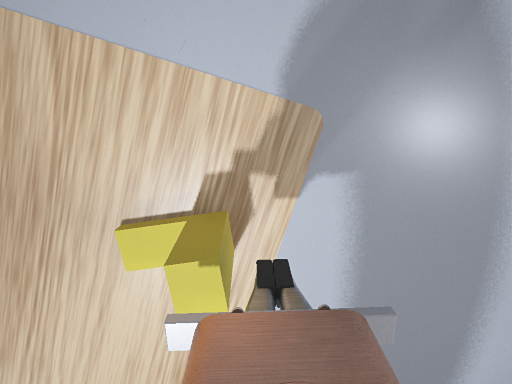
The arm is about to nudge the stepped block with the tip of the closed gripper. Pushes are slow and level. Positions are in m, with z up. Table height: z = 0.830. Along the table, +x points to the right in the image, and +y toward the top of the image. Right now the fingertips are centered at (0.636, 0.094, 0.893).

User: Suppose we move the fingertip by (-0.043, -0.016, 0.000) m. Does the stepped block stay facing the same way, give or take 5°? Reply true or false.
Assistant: false

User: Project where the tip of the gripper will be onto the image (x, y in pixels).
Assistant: (195, 294)

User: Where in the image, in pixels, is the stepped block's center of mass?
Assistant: (194, 253)

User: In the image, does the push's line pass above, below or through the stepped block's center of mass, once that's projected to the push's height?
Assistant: Below it

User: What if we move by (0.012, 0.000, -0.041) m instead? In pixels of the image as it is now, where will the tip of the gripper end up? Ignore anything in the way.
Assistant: (285, 237)

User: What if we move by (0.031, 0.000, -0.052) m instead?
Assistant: (311, 231)

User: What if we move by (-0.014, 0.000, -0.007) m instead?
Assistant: (247, 263)

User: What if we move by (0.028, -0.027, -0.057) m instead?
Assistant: (303, 261)

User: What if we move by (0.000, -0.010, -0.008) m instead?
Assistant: (271, 276)

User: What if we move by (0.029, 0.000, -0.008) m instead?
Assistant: (320, 260)

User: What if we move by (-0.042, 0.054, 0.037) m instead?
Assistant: (174, 195)
